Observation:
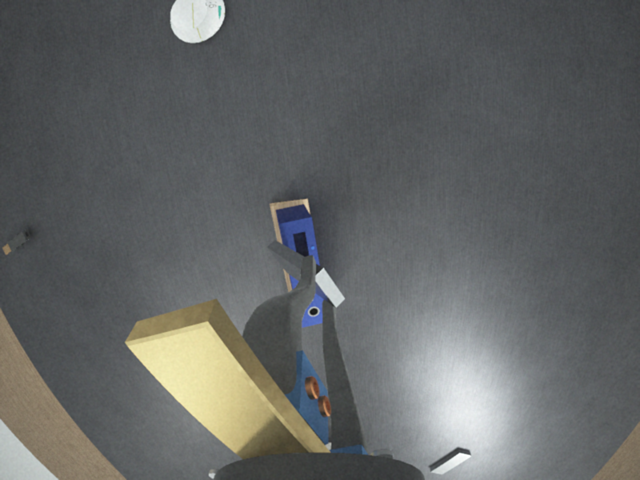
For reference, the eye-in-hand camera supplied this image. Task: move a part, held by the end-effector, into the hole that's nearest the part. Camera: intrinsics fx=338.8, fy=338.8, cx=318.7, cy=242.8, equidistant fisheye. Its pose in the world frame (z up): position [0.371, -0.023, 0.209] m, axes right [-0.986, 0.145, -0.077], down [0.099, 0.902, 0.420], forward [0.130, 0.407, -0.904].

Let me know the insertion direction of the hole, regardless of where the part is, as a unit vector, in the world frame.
[0.28, 0.00, -0.96]
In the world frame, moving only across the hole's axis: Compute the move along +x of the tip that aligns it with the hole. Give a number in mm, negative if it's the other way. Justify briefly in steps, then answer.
Move right ≈ 13.0 mm, along [-0.96, -0.09, -0.27]
Move to the far side ≈ 1.1 mm, along [-0.09, 1.00, -0.02]
x: 13.0 × -0.96 + 1.1 × -0.09 = -12.6 mm
=> -12.6
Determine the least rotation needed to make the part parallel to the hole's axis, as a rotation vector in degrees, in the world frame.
[-3, 20, -1]
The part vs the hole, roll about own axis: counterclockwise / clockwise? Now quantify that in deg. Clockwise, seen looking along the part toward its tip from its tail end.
counterclockwise, 23°
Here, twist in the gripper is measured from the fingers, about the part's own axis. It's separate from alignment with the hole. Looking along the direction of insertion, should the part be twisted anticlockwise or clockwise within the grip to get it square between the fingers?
clockwise
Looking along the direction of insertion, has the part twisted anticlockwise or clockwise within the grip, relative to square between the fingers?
anticlockwise
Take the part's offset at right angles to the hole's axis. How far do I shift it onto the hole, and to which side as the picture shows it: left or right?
13.0 mm to the right
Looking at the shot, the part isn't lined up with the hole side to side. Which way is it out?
Left
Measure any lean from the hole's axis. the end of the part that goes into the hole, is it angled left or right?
left
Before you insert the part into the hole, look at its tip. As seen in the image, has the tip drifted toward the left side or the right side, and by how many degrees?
The left side, 20 degrees
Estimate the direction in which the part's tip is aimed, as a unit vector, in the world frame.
[0.59, 0.04, -0.81]
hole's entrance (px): (302, 250)
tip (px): (280, 256)
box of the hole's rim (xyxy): [292, 231, 311, 267]
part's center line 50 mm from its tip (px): (326, 286)
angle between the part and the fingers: 33°
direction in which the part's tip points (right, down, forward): [-0.51, -0.24, 0.83]
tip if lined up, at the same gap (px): (302, 251)
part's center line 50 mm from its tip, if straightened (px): (291, 302)
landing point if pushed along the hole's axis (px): (280, 254)
